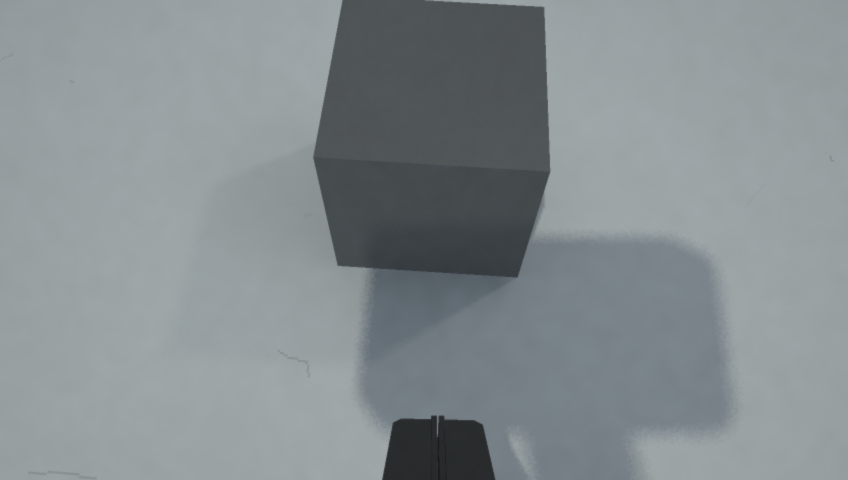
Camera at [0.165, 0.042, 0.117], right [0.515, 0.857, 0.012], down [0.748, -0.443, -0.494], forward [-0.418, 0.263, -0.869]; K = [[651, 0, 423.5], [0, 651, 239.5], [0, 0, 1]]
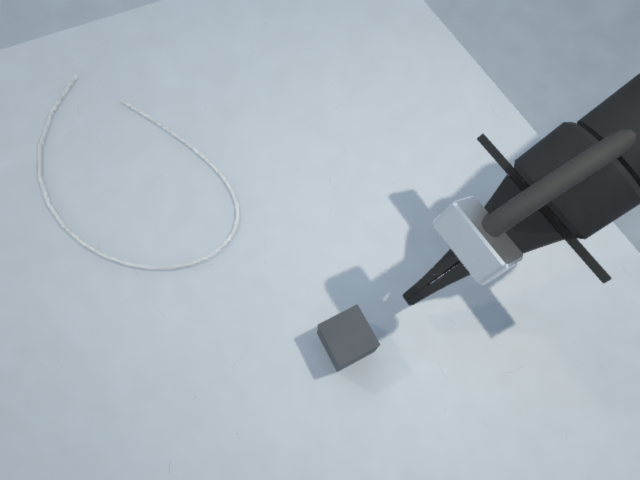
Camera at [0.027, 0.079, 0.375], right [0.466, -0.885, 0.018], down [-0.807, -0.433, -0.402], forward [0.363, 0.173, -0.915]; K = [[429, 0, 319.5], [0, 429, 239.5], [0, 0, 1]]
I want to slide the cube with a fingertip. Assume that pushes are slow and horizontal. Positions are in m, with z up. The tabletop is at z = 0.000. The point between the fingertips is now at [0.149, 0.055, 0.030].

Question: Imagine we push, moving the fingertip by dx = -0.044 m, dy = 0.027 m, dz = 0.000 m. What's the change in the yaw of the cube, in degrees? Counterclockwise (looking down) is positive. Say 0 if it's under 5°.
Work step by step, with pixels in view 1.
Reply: The push goes from [436, 436] to [435, 127].
In view 1, it goes mostly up.
The center of mass is at [434, 143]. Projected to the push's height, it's at [436, 102].
The push's line passes through the center of mass.
Pushing up, through the center of mass, slides it with almost no turn.
Answer: 0
